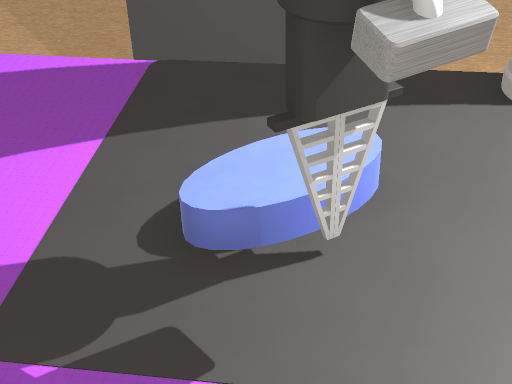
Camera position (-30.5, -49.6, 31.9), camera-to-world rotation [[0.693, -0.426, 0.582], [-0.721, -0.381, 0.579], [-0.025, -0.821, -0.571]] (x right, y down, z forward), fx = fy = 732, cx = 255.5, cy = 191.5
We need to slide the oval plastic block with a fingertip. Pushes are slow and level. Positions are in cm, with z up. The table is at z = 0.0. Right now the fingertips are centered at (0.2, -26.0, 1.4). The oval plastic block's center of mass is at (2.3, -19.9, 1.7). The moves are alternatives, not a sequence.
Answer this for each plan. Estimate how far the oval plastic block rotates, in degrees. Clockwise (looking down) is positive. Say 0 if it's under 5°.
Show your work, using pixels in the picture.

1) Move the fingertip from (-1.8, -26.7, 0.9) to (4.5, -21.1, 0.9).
Center of mass: (285, 184)
Path: (320, 260) to (316, 187)
Looking along the push, its line passes 2.3 cm right of the center of mass.
Pushing on the right turns it counterclockwise.
Answer: -20

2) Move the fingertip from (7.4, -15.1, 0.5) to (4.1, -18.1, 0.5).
Center of mass: (285, 184)
Path: (282, 148) to (282, 179)
Looking along the push, its line passes 0.2 cm right of the center of mass.
That leaves almost no lever to turn it.
Answer: 0

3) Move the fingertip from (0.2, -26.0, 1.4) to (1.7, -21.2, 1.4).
Center of mass: (285, 184)
Path: (331, 235) to (292, 198)
Looking along the push, its line passes 0.2 cm left of the center of mass.
That leaves almost no lever to turn it.
Answer: 0

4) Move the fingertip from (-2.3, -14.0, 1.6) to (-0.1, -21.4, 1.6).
Center of mass: (285, 184)
Path: (184, 181) to (276, 208)
Looking along the push, its line passes 2.8 cm right of the center of mass.
Pushing on the right turns it counterclockwise.
Answer: -26

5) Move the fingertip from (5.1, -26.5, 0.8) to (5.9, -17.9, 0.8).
Center of mass: (285, 184)
Path: (380, 213) to (295, 165)
Looking along the push, its line passes 3.3 cm right of the center of mass.
Pushing on the right turns it counterclockwise.
Answer: -37
